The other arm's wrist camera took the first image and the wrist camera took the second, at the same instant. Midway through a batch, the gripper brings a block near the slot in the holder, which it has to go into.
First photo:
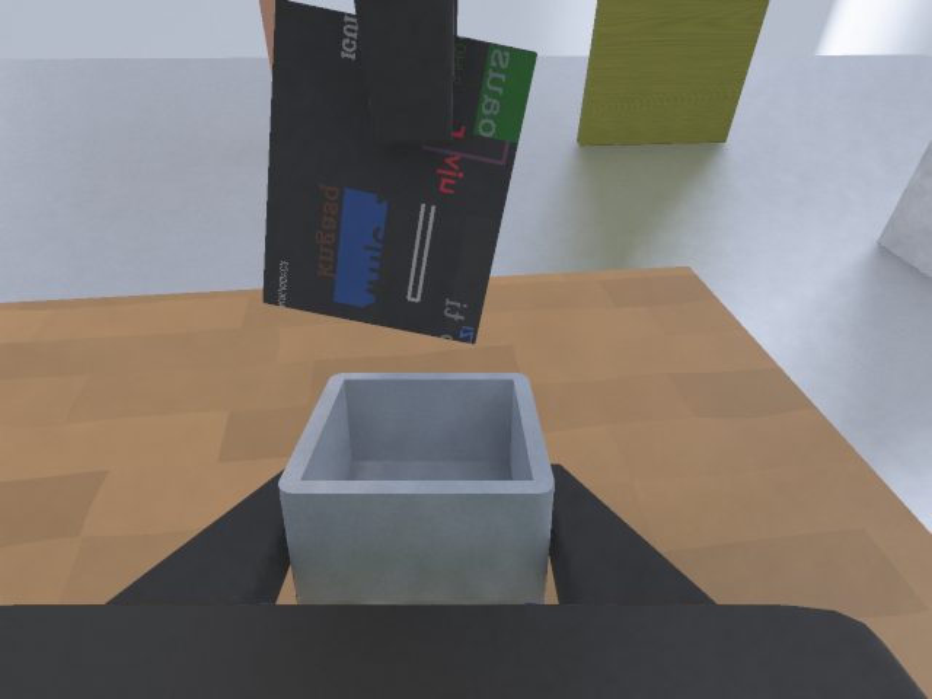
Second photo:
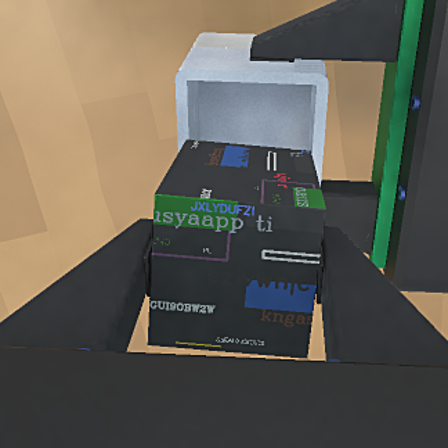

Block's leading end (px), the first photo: [388, 291]
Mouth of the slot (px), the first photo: [423, 421]
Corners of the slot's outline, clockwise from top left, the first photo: [344, 379], [513, 379], [533, 480], [300, 480]
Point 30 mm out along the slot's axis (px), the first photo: [419, 288]
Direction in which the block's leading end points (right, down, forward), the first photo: [-0.18, 0.89, 0.41]
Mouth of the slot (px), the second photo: [250, 141]
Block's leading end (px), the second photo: [243, 203]
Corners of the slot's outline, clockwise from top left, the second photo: [186, 80], [316, 85], [309, 197], [190, 192]
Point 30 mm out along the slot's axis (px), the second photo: [244, 186]
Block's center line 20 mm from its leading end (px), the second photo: [239, 232]
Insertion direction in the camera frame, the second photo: [0.03, -0.40, 0.91]
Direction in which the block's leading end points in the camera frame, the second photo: [0.01, -0.23, 0.97]
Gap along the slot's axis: 29.2 mm
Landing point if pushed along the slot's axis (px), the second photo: [249, 157]
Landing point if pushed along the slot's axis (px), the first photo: [395, 421]
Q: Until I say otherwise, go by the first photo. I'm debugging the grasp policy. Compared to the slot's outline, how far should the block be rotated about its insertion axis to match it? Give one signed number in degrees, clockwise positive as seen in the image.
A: -3.5°
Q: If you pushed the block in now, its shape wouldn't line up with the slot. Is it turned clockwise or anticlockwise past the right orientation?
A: It's turned clockwise past it.
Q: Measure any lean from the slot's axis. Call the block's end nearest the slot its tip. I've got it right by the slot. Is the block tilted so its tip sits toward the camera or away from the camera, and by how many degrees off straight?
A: Tip away from the camera, 2.3°
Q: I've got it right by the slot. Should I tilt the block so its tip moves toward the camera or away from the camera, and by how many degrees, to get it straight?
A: Tip toward the camera, 2.3°
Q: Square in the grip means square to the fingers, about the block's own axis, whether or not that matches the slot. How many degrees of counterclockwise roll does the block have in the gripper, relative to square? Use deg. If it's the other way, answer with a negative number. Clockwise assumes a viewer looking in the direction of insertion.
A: -3.4
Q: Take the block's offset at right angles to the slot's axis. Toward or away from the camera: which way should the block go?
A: Toward the camera
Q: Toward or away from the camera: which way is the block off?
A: Away from the camera
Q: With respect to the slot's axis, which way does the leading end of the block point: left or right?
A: Left
